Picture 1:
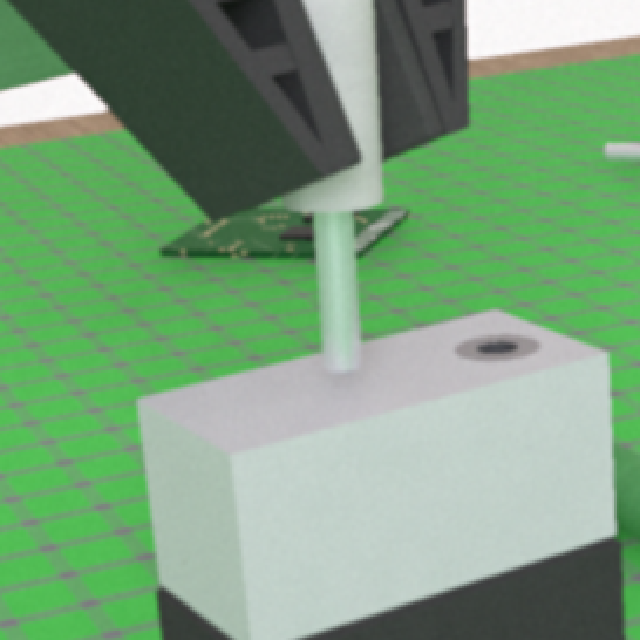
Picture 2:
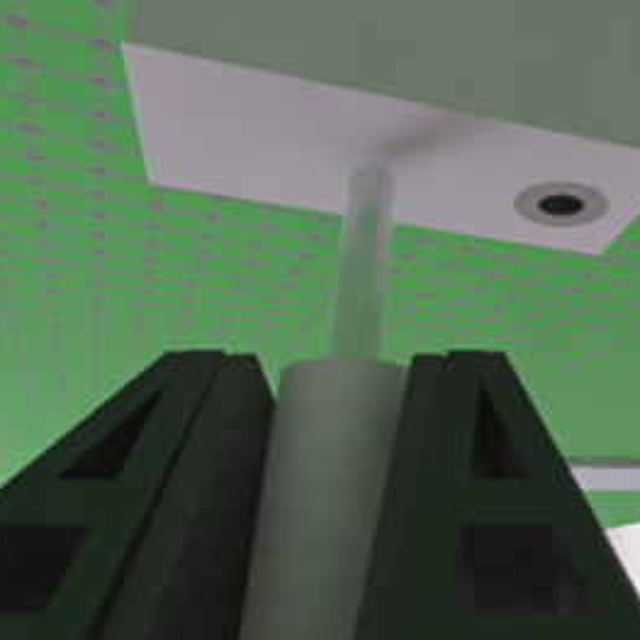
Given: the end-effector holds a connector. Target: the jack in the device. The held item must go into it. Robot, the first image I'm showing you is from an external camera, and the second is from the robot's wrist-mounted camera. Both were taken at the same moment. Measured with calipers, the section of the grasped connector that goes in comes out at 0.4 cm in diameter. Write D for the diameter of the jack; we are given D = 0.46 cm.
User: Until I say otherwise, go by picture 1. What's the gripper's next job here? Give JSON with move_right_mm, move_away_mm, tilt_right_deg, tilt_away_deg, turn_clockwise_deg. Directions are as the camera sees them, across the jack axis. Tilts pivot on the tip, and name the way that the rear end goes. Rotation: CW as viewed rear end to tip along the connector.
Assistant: {"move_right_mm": 16.6, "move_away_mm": 7.6, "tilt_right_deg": -1, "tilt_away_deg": -2, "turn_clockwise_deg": 0}
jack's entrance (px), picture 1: (497, 348)
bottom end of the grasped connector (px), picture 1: (343, 371)
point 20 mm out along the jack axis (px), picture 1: (486, 166)
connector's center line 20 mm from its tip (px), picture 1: (331, 182)
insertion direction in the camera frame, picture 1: [0.06, 0.93, 0.36]
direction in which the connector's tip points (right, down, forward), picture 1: [0.04, 0.94, 0.33]
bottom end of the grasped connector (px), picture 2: (373, 172)
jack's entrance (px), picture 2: (561, 205)
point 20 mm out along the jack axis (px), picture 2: (557, 415)
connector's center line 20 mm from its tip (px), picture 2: (348, 403)
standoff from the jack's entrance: 1 mm
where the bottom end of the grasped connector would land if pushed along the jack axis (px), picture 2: (374, 161)
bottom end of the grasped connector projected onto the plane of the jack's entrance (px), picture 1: (343, 381)

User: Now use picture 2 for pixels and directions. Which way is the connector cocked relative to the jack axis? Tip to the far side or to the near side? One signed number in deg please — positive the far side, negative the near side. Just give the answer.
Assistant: 0

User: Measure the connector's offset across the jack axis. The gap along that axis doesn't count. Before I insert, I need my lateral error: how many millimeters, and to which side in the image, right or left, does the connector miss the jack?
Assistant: 17 mm, left

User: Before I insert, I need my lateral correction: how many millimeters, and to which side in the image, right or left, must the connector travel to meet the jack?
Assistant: 17 mm, right

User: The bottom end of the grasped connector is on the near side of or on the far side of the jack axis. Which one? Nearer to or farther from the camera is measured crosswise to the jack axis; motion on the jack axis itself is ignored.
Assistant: near side

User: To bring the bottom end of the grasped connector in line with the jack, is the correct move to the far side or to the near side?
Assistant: far side
